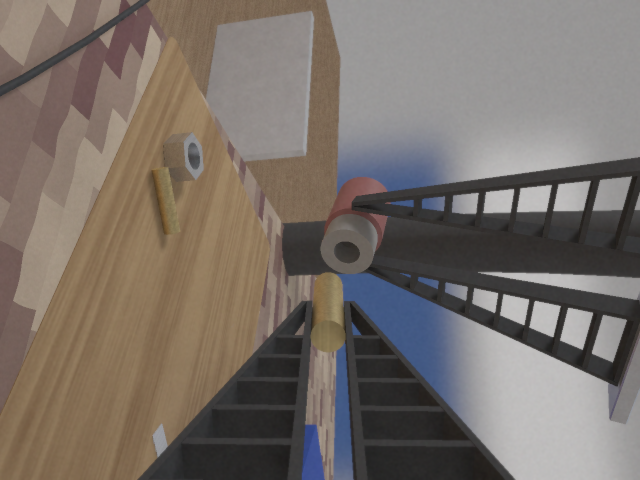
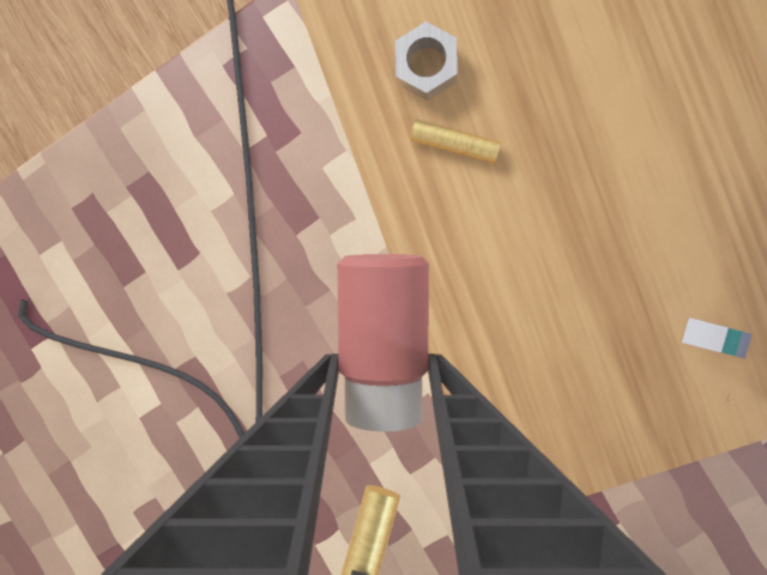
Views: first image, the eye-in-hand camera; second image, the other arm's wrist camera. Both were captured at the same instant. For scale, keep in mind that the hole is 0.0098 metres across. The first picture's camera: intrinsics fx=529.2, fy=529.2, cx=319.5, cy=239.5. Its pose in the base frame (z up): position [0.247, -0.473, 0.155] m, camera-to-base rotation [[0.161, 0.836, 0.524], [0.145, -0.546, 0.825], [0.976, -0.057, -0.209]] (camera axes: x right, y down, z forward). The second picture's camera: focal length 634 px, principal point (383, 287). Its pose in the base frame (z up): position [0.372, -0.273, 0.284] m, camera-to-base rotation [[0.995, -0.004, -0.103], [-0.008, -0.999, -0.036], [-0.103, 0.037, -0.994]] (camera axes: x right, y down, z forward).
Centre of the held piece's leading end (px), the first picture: (328, 285)
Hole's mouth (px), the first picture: (346, 252)
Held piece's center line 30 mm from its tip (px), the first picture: (328, 323)
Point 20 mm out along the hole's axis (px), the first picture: (335, 285)
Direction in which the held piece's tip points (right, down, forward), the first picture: [0.02, -0.28, 0.96]
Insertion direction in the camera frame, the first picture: [0.23, -0.54, 0.81]
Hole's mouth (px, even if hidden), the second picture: (383, 418)
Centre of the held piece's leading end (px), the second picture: (383, 491)
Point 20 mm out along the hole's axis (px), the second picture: (384, 492)
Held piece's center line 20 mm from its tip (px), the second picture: (361, 567)
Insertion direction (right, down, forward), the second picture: [0.00, -0.99, -0.12]
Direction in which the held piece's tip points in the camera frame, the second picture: [0.28, -0.95, 0.11]
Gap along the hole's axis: 20.7 mm
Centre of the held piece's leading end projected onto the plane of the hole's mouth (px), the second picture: (383, 415)
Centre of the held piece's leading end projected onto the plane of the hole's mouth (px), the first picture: (340, 251)
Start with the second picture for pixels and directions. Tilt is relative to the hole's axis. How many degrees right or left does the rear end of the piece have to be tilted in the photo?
17° right.
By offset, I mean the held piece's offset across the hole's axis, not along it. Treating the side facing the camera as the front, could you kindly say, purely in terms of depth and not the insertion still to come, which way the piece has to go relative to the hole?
Toward the front
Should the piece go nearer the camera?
Yes
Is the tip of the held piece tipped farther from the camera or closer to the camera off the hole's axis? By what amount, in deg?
Farther, 13°
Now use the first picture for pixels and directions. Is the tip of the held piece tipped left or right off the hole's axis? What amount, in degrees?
Left, 7°
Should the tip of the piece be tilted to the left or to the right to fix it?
The tip should be tilted to the right.
